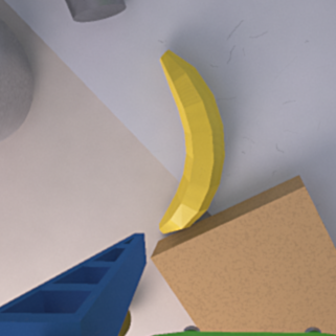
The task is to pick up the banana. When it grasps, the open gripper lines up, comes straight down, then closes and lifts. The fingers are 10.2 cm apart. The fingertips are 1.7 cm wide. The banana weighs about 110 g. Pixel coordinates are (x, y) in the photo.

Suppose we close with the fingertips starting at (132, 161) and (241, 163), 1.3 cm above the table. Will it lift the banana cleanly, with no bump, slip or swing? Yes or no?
Yes
